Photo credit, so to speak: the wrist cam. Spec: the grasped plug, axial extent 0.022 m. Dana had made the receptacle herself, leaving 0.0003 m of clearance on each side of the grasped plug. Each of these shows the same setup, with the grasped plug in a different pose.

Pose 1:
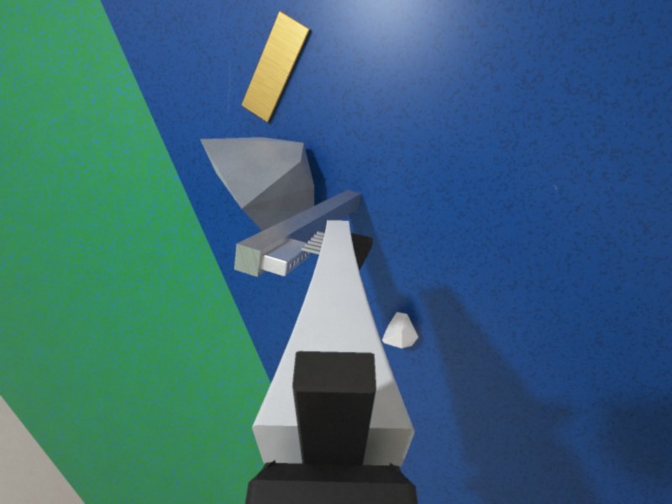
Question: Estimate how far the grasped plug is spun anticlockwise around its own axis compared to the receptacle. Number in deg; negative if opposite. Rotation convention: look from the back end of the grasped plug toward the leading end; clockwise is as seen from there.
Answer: 4

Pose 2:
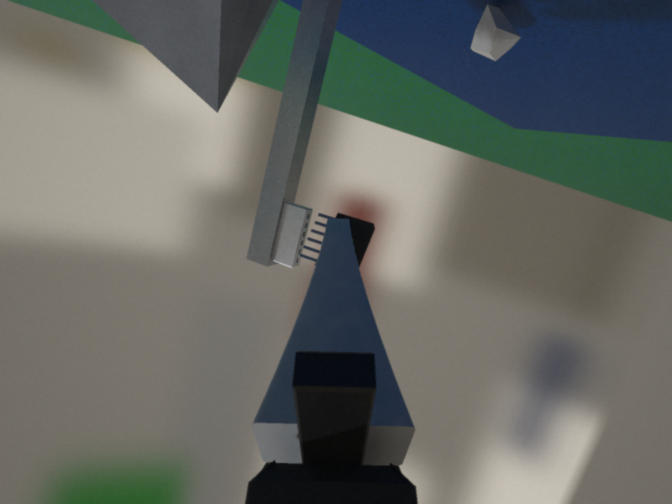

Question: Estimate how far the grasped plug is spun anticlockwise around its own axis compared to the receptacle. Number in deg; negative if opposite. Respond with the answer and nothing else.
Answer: -27

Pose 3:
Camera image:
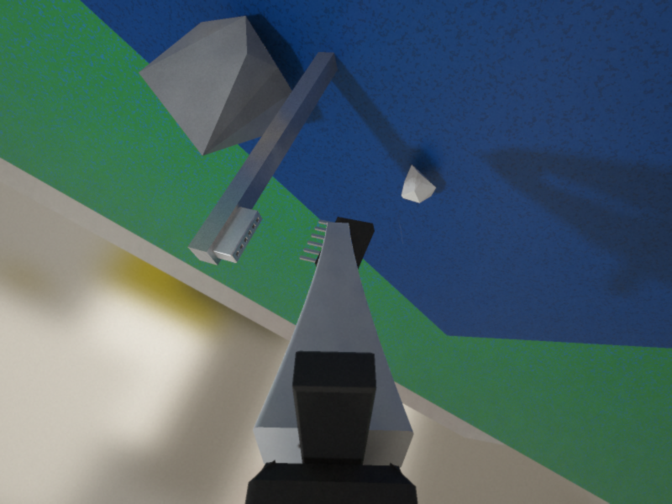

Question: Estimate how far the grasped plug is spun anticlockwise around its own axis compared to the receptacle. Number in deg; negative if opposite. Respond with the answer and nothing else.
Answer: -1

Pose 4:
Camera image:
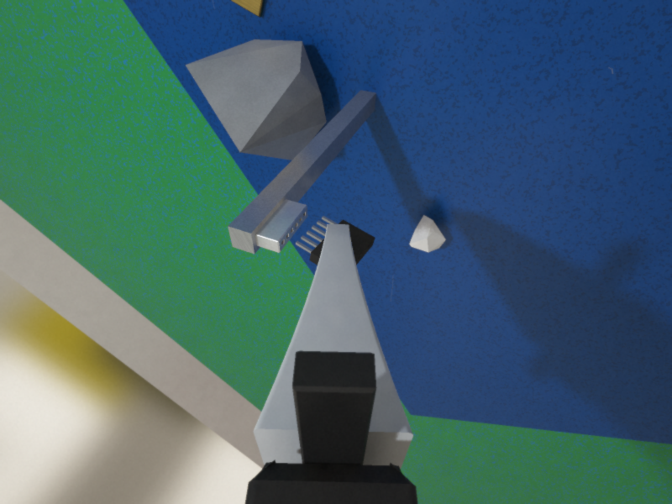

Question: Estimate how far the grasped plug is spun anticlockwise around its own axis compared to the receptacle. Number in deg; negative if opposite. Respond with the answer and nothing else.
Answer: 0

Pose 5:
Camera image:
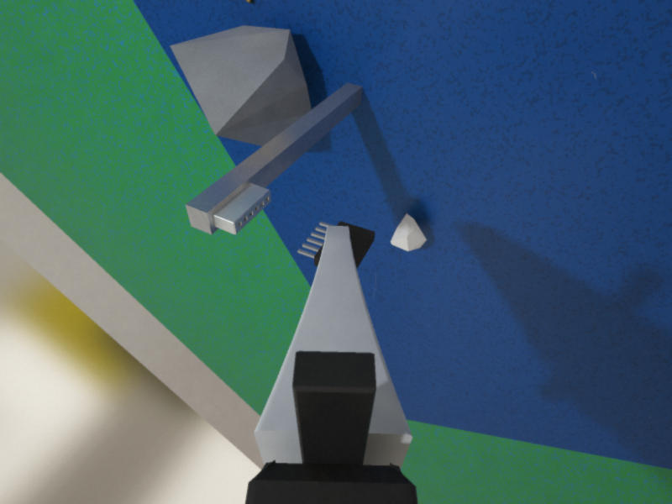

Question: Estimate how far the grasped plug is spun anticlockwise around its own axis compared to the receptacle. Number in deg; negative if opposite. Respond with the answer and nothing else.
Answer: 1

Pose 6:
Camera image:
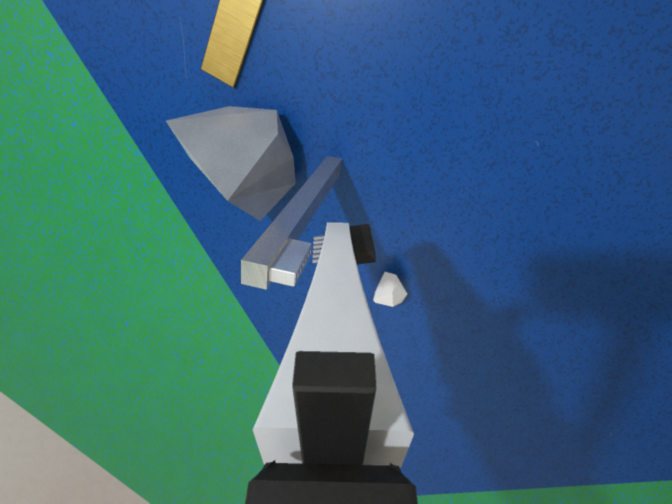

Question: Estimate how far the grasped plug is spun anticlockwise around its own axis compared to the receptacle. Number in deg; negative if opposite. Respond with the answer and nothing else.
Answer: 0

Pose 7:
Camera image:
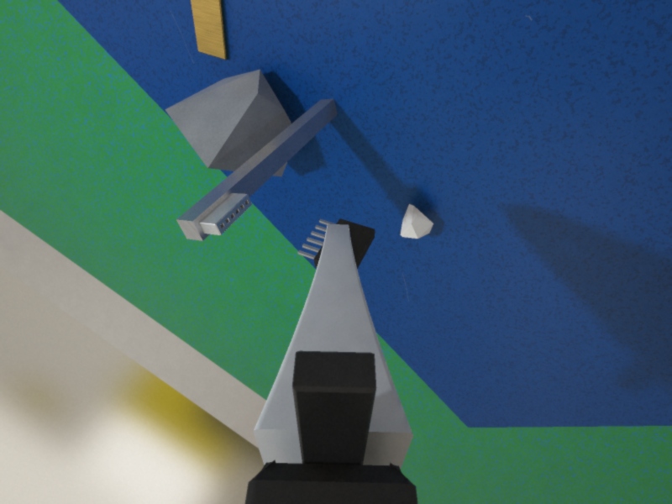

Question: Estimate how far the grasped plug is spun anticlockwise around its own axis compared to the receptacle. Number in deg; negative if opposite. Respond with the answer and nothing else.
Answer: 6

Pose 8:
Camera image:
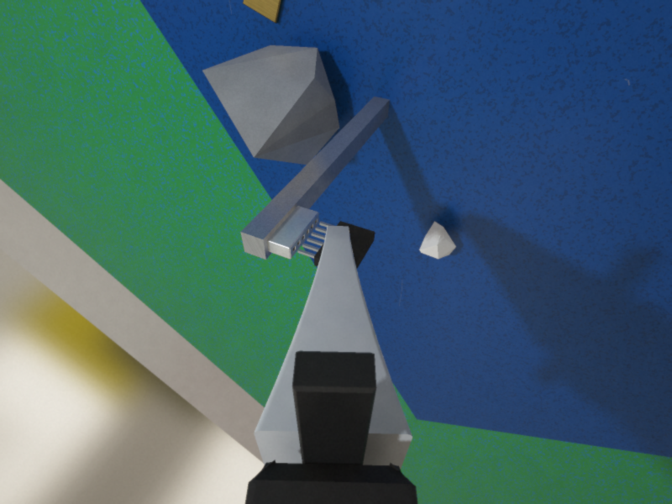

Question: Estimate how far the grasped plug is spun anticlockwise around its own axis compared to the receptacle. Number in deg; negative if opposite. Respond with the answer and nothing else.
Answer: 0
